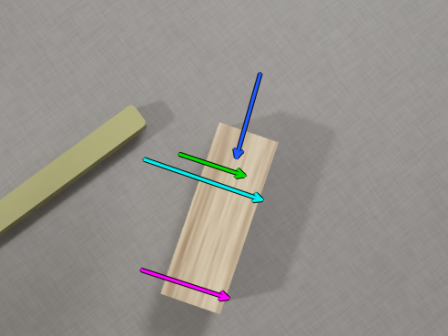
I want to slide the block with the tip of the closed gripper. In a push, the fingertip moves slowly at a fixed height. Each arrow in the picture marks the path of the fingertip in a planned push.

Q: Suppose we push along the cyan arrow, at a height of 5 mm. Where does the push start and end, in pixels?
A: From (144, 159) to (261, 199)

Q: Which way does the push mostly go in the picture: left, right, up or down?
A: right

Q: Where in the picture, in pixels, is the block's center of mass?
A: (218, 216)

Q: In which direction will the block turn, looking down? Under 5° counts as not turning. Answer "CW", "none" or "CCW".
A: CW
